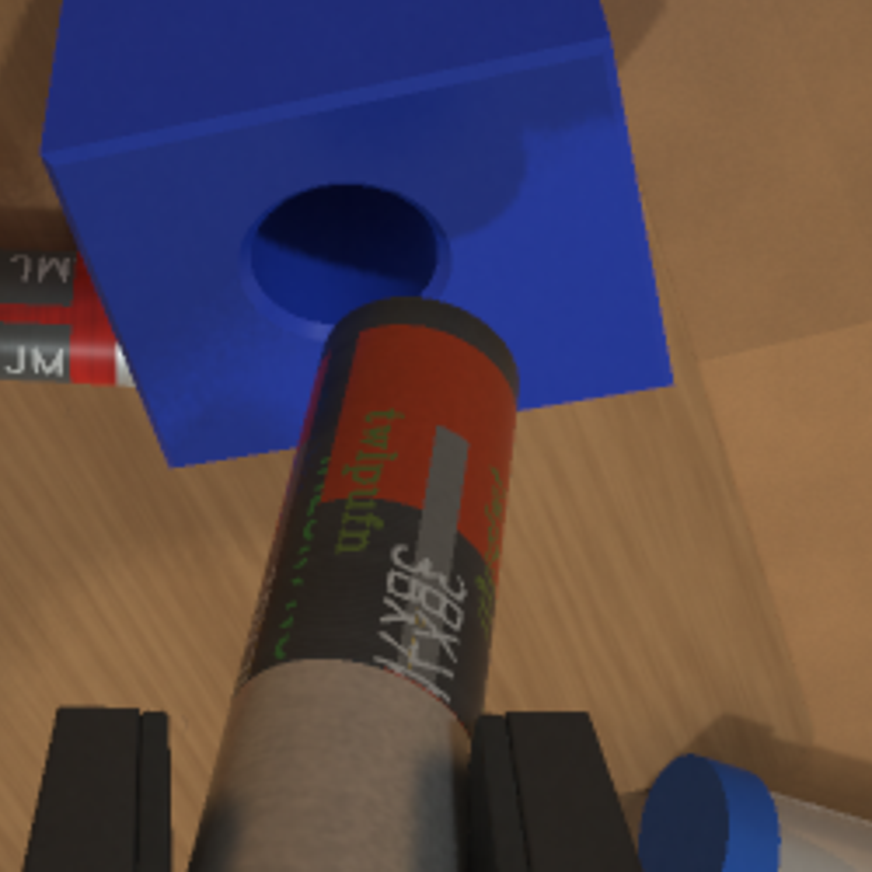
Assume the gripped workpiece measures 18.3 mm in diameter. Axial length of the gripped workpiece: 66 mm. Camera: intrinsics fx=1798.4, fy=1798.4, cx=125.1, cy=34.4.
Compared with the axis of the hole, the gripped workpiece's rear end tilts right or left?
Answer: left
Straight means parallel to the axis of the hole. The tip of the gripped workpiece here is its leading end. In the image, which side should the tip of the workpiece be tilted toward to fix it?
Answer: Left
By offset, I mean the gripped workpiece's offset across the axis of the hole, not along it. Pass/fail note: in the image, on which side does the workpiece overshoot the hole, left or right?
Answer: Right
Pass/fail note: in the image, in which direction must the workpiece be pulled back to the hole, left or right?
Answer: Left
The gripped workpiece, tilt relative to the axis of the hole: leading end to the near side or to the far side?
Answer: far side
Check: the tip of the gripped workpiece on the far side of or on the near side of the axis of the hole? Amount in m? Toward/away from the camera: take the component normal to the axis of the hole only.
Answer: 0.0050 m to the near side
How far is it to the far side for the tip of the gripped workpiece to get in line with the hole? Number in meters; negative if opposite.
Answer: 0.0050
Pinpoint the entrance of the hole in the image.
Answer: (344, 265)
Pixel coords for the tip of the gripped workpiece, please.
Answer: (419, 373)
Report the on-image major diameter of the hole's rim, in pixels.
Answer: 189
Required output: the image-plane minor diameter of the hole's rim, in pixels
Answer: 140
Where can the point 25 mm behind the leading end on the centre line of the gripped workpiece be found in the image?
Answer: (382, 571)
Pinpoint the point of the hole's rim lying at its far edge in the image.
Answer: (351, 333)
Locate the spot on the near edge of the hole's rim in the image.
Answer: (336, 192)
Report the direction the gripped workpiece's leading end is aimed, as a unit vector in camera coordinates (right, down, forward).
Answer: [0.26, -0.49, 0.84]
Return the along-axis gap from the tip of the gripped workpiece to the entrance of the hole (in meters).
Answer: 0.0212
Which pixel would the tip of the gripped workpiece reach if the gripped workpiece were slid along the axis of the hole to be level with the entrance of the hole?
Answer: (402, 224)
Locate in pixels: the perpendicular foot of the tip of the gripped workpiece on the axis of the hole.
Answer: (354, 415)
